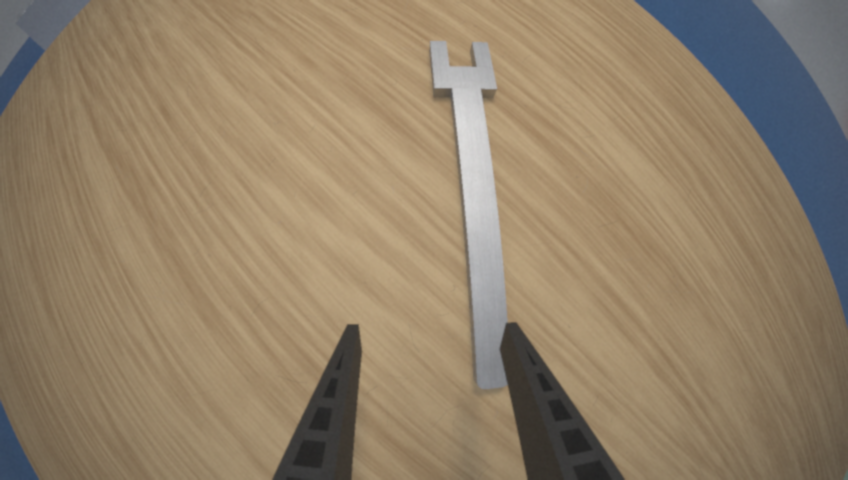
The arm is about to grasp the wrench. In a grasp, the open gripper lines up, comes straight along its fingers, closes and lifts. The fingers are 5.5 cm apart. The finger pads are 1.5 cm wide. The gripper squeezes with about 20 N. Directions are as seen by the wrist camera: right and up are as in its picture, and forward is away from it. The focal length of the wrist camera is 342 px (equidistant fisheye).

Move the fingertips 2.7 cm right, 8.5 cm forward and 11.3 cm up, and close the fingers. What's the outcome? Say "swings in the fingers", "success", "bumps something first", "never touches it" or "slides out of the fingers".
success

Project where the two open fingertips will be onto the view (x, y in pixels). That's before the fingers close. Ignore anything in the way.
(427, 121) and (510, 126)

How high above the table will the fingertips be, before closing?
1.1 cm

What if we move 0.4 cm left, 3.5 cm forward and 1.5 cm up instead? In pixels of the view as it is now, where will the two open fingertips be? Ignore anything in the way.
(364, 286) and (479, 286)

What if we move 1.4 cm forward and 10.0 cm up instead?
(368, 97) and (492, 100)

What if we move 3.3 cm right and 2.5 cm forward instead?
(442, 322) and (556, 317)

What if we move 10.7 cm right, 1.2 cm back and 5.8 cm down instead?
(611, 457) and (694, 429)

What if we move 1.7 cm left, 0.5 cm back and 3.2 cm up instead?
(310, 255) and (460, 256)

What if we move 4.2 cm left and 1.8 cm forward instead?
(278, 322) and (397, 326)

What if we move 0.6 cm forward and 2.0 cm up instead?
(362, 284) and (500, 283)
